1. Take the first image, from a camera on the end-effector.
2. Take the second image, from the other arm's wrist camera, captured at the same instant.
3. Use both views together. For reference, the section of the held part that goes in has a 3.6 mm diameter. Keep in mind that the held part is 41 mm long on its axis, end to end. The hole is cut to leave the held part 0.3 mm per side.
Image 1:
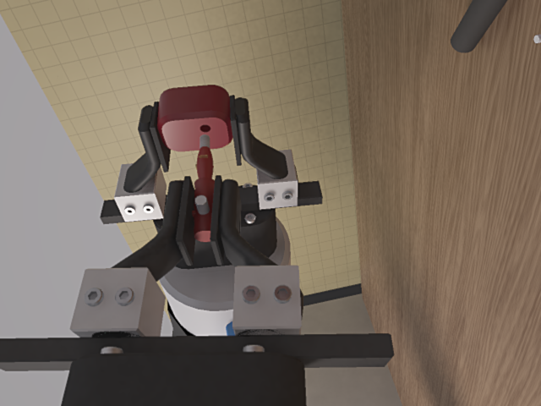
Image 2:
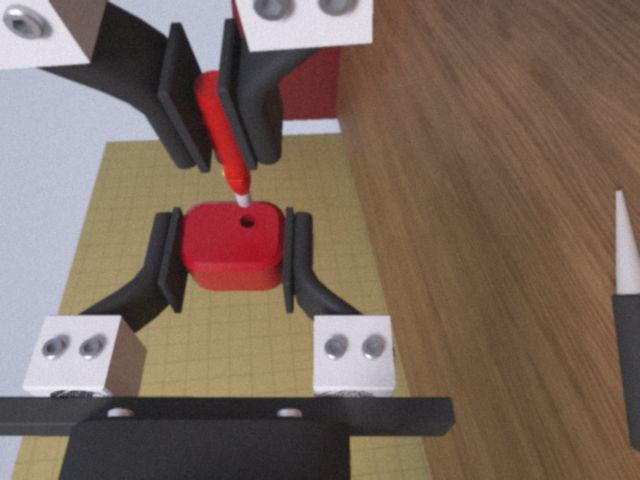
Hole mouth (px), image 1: (205, 128)
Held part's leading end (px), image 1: (204, 137)
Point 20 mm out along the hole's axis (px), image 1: (205, 169)
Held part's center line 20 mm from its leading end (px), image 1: (205, 181)
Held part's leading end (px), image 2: (245, 201)
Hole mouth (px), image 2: (247, 221)
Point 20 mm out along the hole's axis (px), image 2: (235, 179)
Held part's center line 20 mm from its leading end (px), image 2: (232, 154)
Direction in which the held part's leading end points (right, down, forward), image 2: [0.01, 0.43, 0.90]
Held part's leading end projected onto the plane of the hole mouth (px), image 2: (248, 213)
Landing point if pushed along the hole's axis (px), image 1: (204, 124)
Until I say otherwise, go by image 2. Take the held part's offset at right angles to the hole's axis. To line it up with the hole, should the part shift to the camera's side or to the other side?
the camera's side
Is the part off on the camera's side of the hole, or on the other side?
the other side
